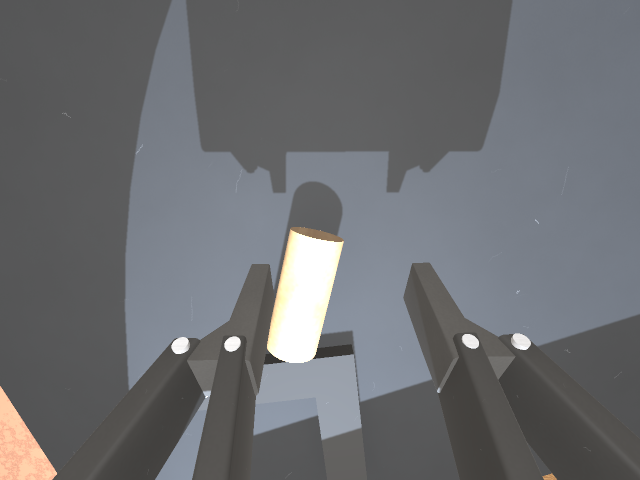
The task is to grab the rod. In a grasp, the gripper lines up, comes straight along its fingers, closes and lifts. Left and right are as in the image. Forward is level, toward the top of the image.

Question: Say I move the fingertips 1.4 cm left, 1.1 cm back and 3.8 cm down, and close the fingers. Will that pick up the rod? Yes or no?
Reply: Yes

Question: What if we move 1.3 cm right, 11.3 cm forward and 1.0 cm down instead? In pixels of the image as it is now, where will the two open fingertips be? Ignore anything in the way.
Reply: (300, 2) and (448, 2)

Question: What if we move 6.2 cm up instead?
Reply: (225, 381) and (502, 377)
